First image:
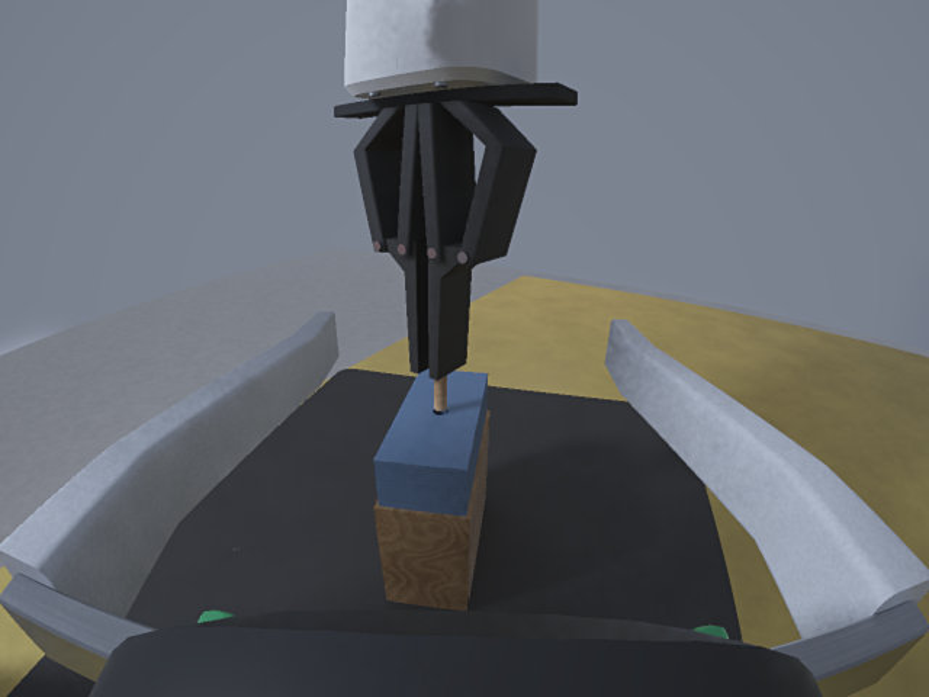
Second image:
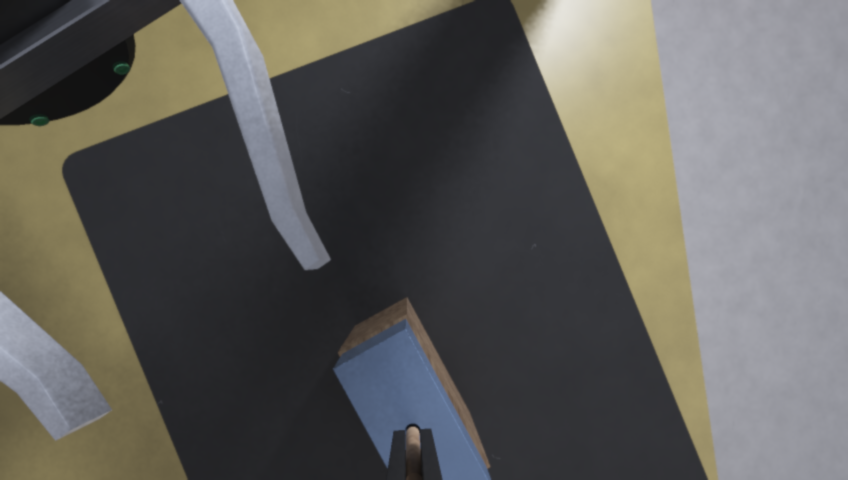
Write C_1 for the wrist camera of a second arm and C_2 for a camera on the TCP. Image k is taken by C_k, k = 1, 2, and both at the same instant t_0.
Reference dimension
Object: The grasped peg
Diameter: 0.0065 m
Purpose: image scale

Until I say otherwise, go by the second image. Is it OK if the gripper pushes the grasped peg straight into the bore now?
Yes. It's lined up and straight, so slide it straight in.
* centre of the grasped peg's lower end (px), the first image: (440, 407)
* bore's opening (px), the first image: (440, 411)
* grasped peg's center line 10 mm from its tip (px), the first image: (440, 390)
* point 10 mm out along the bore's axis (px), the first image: (440, 393)
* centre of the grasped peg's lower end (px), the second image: (412, 433)
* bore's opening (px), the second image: (412, 431)
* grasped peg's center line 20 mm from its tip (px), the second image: (413, 456)
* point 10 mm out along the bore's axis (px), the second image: (413, 442)
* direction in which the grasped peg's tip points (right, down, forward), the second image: [-0.05, 0.02, 1.00]
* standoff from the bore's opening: 2.1 mm
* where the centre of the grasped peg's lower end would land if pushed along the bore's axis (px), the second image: (412, 431)
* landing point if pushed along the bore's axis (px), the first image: (440, 411)
